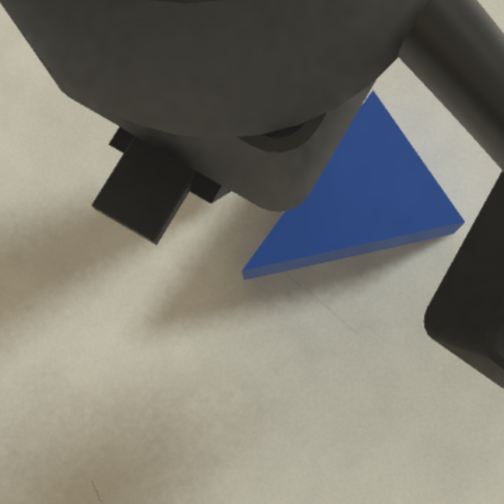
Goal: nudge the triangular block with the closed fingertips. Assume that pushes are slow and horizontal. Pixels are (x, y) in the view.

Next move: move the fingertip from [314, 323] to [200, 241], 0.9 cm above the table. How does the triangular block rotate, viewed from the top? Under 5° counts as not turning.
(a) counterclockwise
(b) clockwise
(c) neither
b
